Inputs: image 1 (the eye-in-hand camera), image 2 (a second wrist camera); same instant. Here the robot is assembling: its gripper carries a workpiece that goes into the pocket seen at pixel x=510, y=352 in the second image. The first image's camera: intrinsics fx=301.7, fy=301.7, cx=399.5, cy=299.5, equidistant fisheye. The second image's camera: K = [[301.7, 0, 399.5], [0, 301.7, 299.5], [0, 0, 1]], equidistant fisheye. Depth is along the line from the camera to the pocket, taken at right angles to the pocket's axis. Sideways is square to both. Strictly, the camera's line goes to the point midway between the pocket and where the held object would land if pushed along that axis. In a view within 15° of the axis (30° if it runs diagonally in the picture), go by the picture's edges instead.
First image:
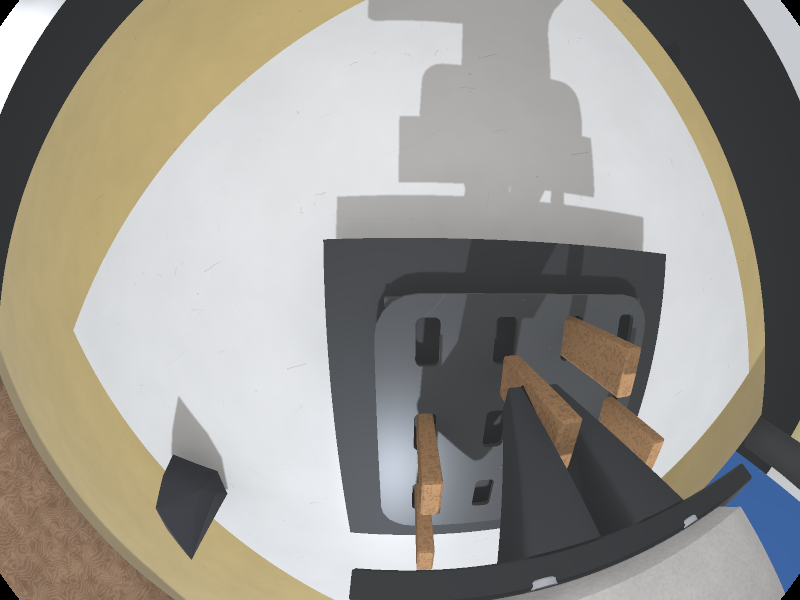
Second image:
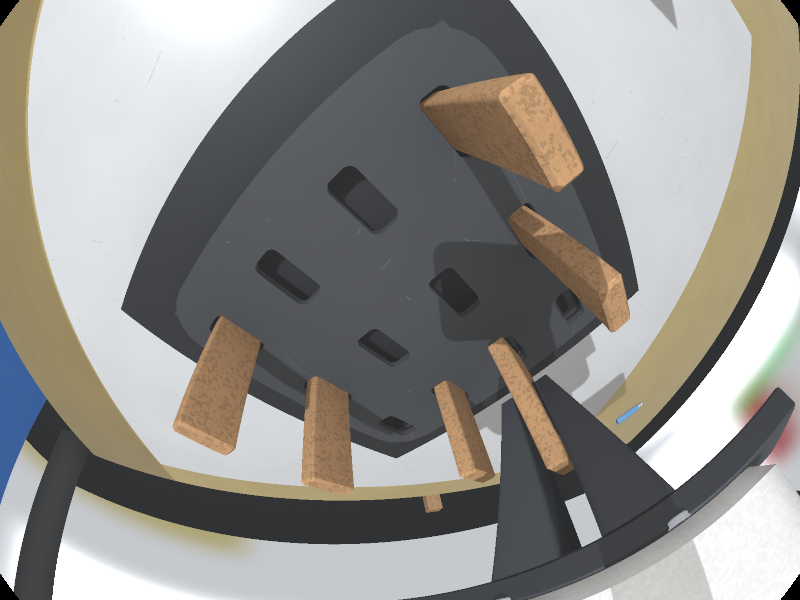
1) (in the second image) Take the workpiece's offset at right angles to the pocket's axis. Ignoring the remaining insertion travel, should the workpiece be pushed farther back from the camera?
Yes.
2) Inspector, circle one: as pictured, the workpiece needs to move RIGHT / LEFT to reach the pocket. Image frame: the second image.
Right
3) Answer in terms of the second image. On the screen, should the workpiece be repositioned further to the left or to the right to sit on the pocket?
It should be repositioned further to the right.
